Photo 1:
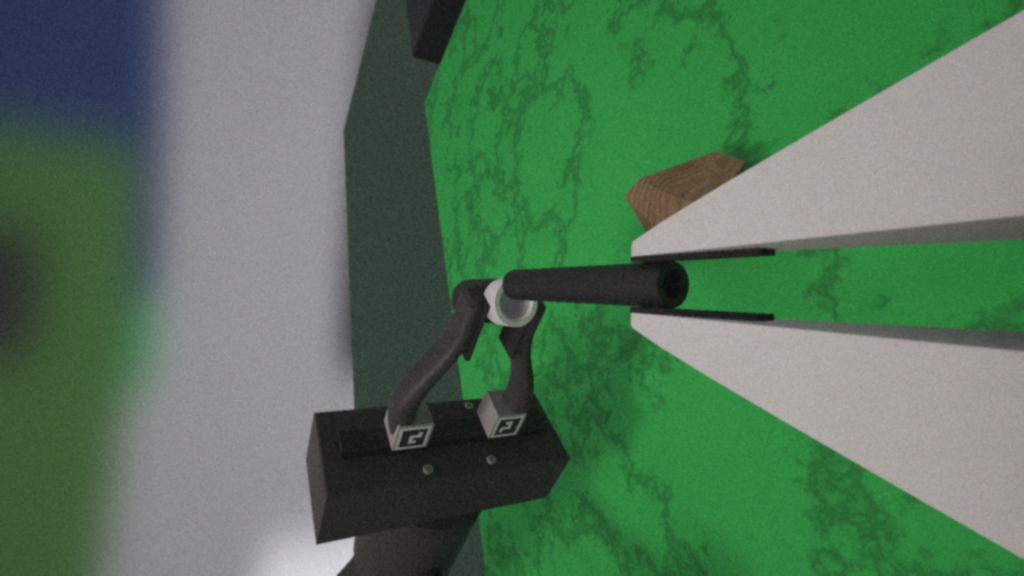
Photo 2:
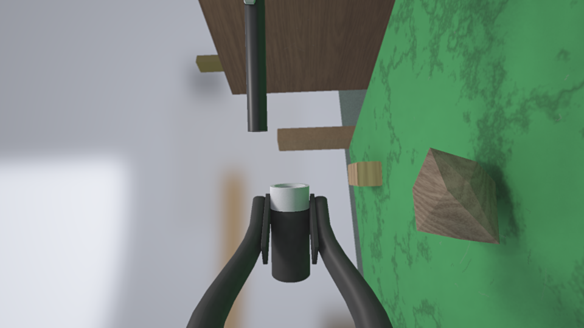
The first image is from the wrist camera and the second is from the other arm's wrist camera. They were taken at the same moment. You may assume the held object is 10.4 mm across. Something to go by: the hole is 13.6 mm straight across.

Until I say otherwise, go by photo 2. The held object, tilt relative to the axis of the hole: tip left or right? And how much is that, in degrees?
0°
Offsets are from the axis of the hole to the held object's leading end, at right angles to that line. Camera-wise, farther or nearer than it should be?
Farther
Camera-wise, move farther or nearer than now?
Nearer
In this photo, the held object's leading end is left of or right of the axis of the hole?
left
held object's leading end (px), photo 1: (515, 284)
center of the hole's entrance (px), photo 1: (516, 302)
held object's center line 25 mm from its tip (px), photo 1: (556, 284)
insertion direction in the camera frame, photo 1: [-0.47, -0.02, 0.88]
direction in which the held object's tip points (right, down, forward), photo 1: [-0.47, -0.02, 0.88]
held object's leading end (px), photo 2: (257, 131)
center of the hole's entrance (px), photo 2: (289, 185)
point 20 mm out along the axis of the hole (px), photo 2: (289, 146)
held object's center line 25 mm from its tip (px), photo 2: (256, 83)
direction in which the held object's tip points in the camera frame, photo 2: [0.02, 1.00, 0.06]
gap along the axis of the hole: 2.79 cm
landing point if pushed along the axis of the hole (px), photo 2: (258, 184)
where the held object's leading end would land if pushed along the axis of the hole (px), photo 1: (480, 284)
